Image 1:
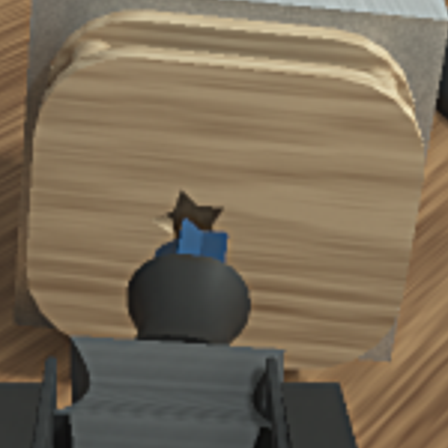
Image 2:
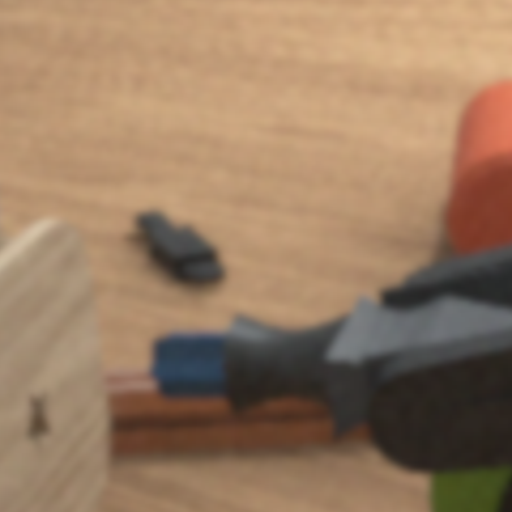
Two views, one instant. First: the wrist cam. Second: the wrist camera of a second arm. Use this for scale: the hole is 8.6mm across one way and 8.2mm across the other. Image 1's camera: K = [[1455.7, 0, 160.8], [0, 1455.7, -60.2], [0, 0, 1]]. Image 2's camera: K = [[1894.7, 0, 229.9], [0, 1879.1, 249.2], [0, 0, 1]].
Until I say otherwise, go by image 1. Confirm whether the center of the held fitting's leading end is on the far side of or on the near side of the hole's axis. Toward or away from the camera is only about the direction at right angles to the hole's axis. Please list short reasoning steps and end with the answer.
Image 1: leading end at [196, 246], hole at [190, 223]
Image 2: leading end at [157, 363], hole at [38, 423]
Let g be the gap along the axis, d the offset away from image 1's camera, and s the offset to the right in image 1
s ≈ 0.8 mm
In image 1 it looks 2.2 mm out along the axis: 0.54 g + 0.84 d = 2.2
In image 2 it looks 13.1 mm out along the axis: 0.94 g + 0.14 d + 0.31 s = 13.1
Solving: g = 14.7 mm, d = -6.8 mm
Answer: Near side
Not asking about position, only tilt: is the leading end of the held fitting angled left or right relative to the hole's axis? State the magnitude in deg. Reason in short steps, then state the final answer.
Leading end at [196, 246]
20 mm back along its center line: [178, 372]
If it were straight, that would be at [190, 374]
The difference has a component of 12.2 px left
At about 11.3 px/mm, that's 12.2 / 11.3 = 1.1 mm
Its rear end leans asin(1.1 / 20) = 3° that way, so its leading end points right
Answer: Right, 3 degrees
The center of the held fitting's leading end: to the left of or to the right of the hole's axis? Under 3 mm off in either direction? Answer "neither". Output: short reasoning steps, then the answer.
Leading end at [196, 246], hole at [190, 223]
Gap along the axis ≈ 14.7 mm
Pushed straight in, it lands at [199, 171]
Its miss has a component of 7.0 px right
Scale that way ≈ 8.97 px/mm
Offset = 7.0 / 8.97 = 0.8 mm
Answer: neither
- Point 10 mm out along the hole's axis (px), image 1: [187, 275]
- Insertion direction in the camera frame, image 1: [0.05, -0.37, 0.93]
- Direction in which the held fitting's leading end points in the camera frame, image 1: [0.10, -0.37, 0.93]
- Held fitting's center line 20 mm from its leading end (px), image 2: [331, 364]
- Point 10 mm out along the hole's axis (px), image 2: [122, 422]
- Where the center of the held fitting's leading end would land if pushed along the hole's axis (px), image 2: [32, 365]
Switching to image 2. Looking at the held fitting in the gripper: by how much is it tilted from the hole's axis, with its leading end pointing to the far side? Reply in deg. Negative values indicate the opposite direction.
3
